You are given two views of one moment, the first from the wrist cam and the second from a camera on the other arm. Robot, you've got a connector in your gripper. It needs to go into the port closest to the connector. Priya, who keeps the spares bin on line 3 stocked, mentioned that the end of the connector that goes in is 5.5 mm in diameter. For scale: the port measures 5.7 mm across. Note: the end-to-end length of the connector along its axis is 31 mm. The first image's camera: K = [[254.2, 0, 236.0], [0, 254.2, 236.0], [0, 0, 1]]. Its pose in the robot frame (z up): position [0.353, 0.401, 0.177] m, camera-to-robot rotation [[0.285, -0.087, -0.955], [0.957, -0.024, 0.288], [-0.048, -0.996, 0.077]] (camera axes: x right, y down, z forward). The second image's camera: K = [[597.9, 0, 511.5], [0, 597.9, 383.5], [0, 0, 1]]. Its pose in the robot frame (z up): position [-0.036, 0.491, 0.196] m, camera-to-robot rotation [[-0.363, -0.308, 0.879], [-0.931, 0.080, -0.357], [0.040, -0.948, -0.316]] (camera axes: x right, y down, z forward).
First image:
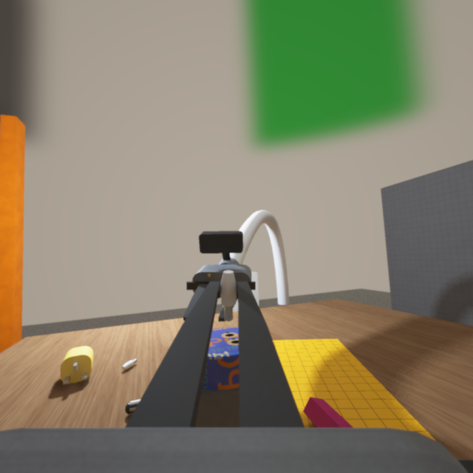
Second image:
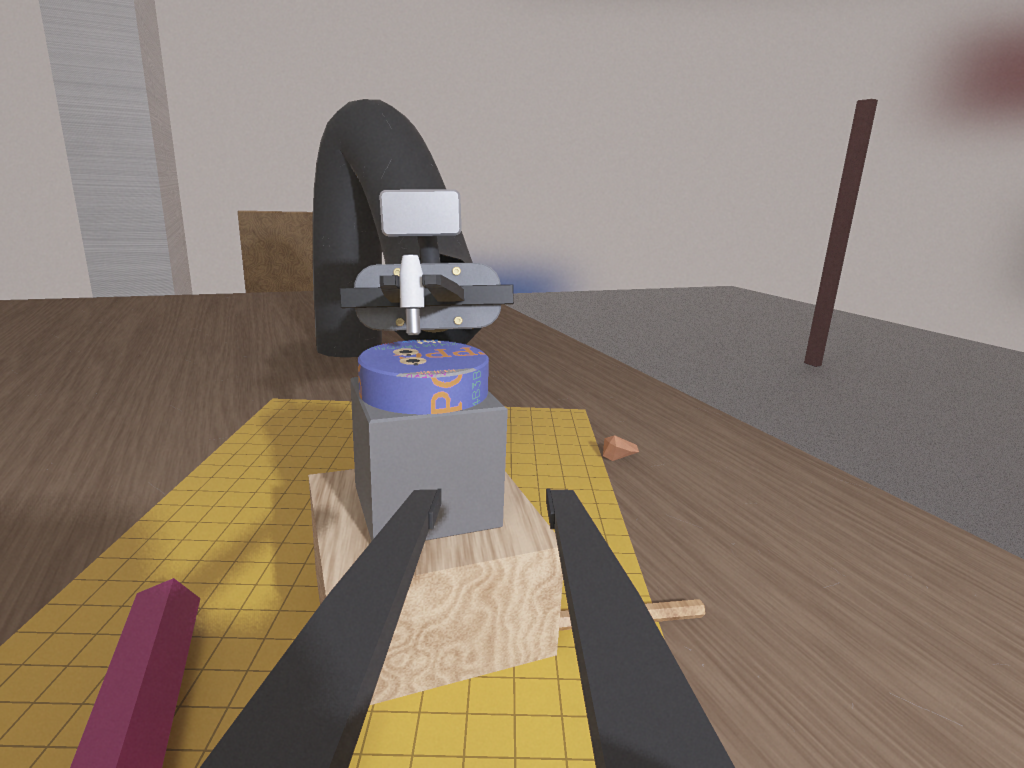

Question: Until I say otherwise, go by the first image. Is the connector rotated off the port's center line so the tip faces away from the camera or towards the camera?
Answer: Away

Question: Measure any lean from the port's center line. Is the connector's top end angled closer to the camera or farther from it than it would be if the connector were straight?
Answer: It's angled closer to the camera.

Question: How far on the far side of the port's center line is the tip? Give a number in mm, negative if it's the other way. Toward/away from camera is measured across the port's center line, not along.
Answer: -2.8

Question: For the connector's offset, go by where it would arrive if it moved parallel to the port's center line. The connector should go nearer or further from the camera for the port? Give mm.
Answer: Further, 2.8 mm.

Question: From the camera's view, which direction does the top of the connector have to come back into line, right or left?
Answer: Left

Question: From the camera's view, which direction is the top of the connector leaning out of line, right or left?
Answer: Right

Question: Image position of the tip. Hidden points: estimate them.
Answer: [228, 319]

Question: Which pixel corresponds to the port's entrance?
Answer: [229, 335]

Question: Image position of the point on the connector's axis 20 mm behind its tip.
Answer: [228, 289]

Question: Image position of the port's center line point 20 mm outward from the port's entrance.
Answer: [228, 303]

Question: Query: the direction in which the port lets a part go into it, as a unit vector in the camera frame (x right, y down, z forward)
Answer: [0.05, 1.00, -0.08]

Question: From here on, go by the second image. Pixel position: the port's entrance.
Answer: [413, 360]

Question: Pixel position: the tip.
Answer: [413, 334]

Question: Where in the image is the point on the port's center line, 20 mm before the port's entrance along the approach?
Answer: [412, 311]

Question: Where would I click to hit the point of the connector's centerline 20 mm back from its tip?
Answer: [411, 284]

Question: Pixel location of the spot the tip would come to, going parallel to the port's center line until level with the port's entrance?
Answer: [413, 358]

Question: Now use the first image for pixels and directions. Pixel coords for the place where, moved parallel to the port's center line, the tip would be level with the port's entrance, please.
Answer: [229, 336]

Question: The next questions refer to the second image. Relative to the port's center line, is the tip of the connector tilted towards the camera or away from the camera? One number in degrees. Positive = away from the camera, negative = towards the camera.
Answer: -13.5
